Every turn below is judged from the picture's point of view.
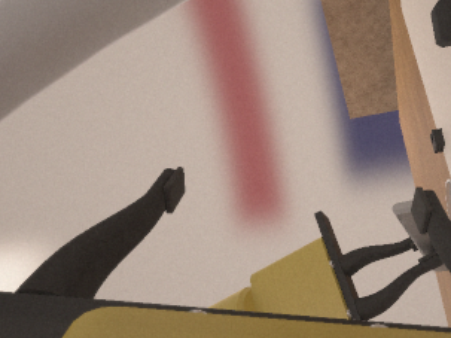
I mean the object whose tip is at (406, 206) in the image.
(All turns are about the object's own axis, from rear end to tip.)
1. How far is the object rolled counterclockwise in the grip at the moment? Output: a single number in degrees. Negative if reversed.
-18
